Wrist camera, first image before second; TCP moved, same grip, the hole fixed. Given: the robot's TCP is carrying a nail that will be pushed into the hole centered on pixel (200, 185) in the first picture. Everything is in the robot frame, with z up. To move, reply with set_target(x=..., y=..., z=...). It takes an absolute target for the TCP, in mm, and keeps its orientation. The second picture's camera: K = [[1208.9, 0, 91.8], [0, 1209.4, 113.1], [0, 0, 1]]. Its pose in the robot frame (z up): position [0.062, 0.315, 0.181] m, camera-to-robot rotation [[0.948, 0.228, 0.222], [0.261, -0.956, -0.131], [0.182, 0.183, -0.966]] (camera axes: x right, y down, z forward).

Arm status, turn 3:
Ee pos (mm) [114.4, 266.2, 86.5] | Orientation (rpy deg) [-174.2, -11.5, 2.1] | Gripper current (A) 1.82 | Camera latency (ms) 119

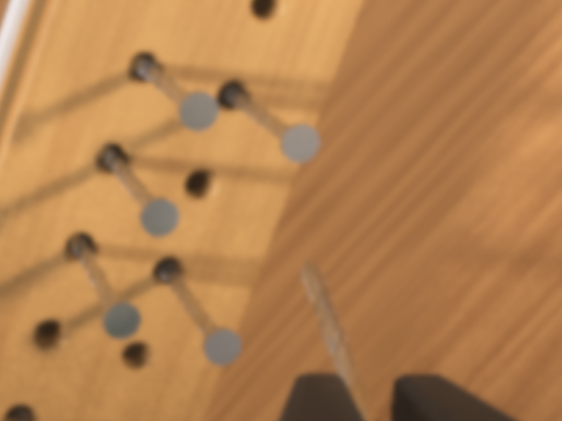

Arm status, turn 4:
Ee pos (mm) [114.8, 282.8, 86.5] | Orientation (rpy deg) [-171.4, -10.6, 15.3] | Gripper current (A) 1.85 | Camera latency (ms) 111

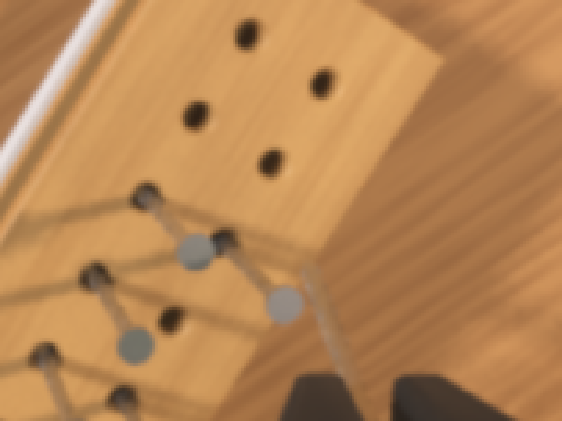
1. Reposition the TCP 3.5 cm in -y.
set_target(x=114.8, y=247.8, z=86.5)
